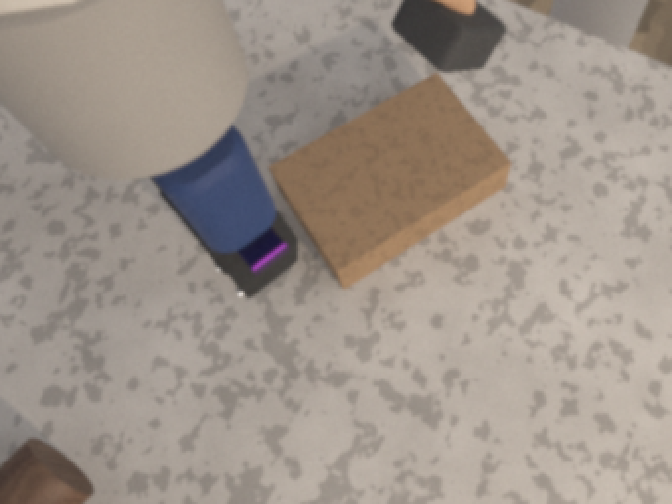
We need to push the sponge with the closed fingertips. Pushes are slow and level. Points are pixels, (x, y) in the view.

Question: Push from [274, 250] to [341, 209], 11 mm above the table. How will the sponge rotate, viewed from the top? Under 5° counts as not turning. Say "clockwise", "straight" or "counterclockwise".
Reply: straight
